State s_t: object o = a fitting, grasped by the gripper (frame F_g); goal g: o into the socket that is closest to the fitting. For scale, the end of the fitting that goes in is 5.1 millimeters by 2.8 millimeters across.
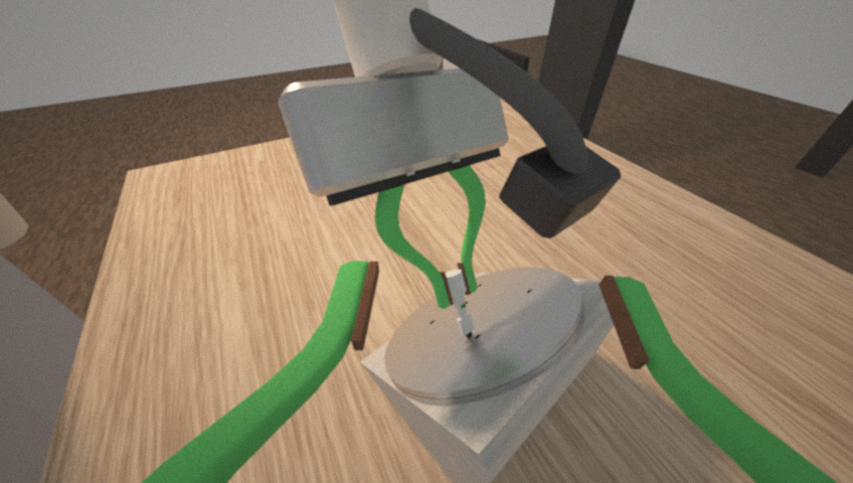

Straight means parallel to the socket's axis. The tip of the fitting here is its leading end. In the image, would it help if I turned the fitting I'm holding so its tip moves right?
Yes

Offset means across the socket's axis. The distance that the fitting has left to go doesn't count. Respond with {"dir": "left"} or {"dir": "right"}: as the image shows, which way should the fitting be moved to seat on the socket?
{"dir": "right"}

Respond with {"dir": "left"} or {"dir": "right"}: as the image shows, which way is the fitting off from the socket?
{"dir": "left"}

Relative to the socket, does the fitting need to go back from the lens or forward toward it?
Forward toward the lens, 2.2 mm.

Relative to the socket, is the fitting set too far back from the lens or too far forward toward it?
Too far back from the lens, 2.2 mm.
